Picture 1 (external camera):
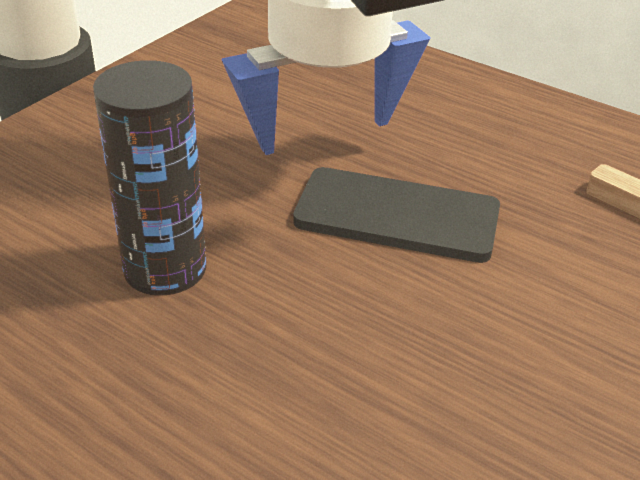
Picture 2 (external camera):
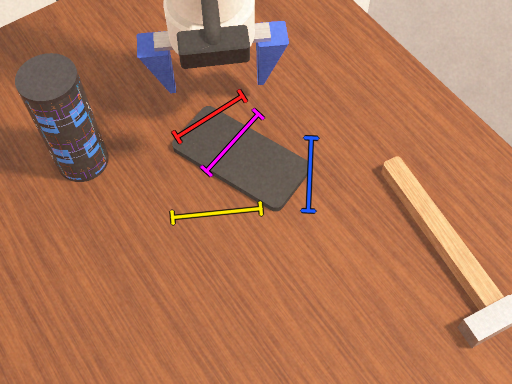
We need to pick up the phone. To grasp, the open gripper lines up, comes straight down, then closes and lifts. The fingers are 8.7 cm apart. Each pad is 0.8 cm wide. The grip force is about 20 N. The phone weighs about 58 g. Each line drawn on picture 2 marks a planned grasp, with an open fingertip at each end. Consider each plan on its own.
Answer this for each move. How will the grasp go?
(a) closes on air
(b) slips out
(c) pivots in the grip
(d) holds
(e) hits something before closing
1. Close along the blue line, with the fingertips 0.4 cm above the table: b
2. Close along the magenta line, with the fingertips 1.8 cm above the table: a
